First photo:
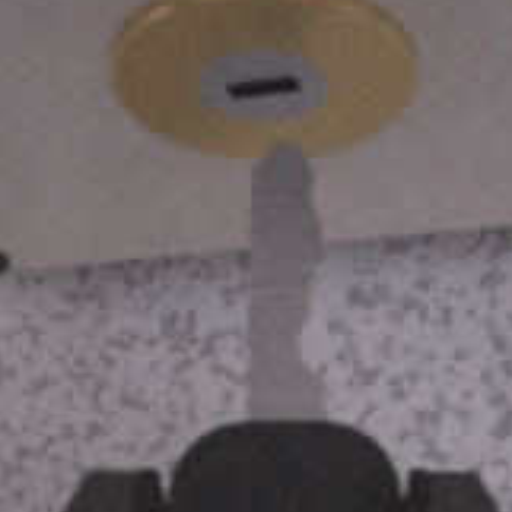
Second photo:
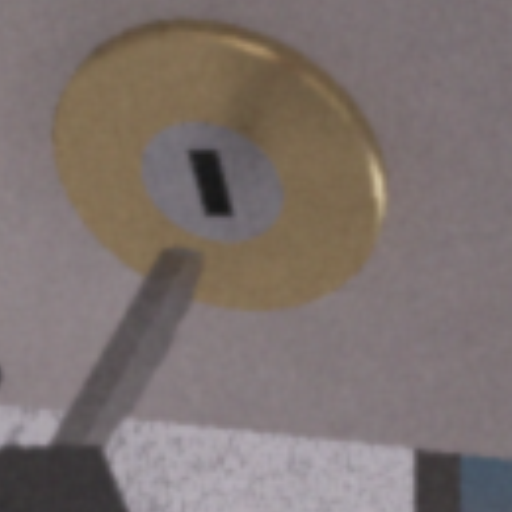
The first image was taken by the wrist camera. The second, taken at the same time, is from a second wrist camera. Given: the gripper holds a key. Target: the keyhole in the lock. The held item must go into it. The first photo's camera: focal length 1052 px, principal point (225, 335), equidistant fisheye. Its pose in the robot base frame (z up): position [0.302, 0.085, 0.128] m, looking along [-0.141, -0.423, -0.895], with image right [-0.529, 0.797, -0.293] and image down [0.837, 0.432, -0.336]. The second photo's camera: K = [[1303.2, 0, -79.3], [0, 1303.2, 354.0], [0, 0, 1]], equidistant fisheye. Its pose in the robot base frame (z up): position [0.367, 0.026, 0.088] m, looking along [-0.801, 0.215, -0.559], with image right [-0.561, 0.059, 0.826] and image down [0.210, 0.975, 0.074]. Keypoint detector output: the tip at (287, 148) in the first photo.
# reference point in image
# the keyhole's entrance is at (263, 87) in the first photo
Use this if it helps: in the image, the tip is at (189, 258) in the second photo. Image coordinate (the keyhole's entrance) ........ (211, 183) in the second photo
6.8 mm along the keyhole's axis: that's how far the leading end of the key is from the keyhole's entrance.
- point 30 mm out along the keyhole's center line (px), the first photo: (255, 394)
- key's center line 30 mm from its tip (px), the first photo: (285, 477)
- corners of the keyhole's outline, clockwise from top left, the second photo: (187, 149), (217, 150), (235, 216), (205, 215)
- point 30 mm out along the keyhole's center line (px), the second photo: (75, 452)
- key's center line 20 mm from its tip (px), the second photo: (88, 440)
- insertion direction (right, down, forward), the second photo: [0.45, -0.69, 0.57]
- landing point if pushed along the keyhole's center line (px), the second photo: (215, 205)
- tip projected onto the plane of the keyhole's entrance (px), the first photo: (287, 85)
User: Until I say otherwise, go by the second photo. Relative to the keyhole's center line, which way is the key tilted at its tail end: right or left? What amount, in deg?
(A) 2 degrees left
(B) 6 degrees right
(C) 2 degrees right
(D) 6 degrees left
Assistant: A
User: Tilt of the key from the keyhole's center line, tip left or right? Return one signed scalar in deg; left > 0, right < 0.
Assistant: -2
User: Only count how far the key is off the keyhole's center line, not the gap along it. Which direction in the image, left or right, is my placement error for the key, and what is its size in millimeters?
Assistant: Right, 1.1 mm
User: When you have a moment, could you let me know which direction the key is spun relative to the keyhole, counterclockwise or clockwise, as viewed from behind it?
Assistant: Clockwise
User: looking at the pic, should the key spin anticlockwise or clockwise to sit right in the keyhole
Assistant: anticlockwise
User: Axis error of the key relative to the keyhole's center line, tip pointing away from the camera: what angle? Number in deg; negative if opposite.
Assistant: -1
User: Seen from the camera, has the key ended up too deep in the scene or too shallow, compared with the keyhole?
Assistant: Too deep
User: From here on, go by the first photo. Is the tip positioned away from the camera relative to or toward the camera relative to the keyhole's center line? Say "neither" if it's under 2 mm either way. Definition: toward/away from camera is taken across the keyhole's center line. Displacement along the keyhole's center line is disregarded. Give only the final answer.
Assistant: neither
